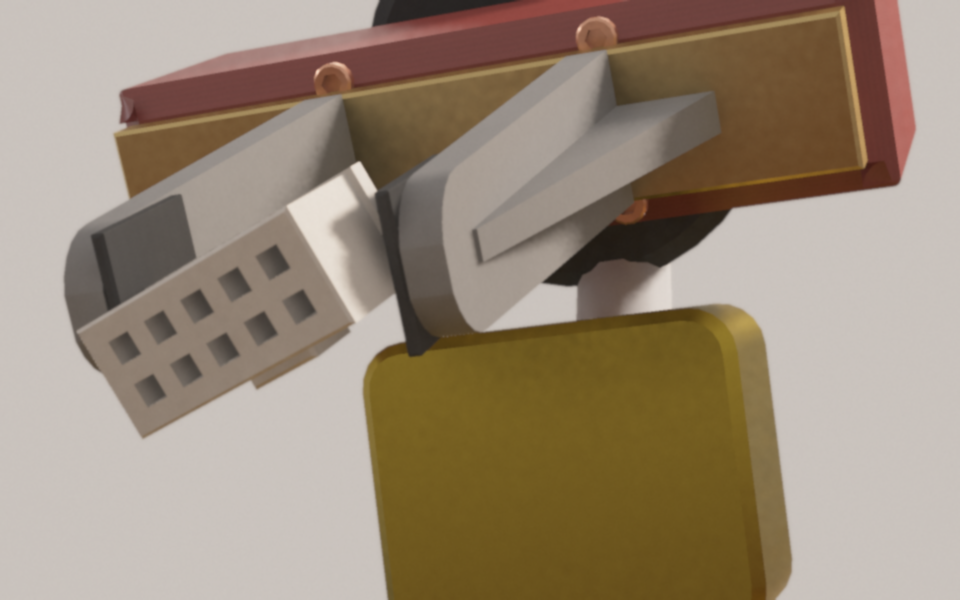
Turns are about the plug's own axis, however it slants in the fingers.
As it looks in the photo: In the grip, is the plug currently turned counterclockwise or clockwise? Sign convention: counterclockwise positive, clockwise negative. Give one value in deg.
20
